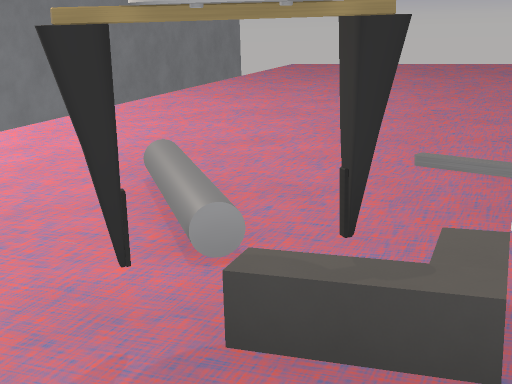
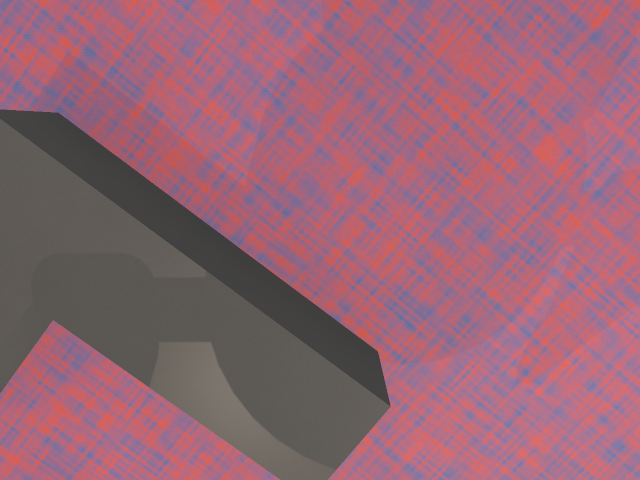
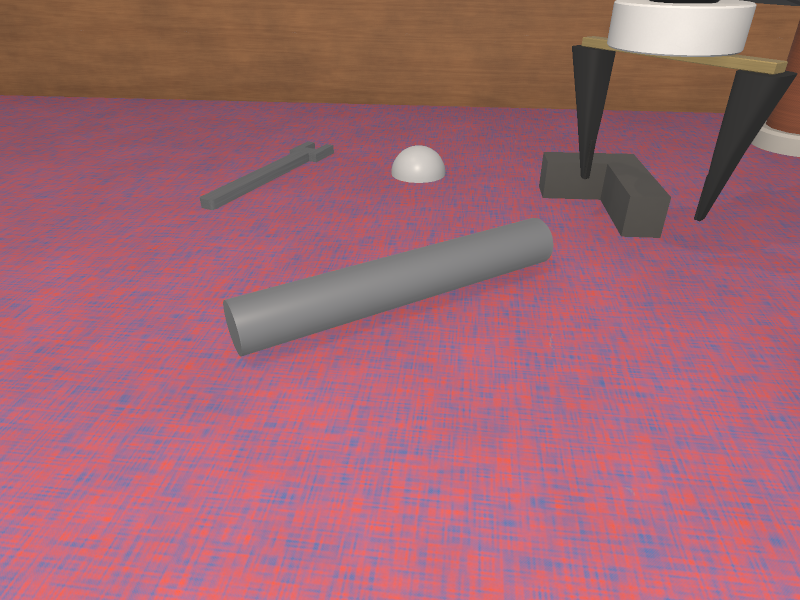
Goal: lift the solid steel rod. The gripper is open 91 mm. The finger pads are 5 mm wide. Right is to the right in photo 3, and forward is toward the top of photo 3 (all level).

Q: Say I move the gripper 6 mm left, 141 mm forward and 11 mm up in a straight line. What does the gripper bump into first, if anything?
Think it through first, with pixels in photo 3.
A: Path of the gripper's tip: [637, 197] to [577, 129]
Height above the table: 32 mm to 43 mm
Nothing is in the way.
Answer: Nothing
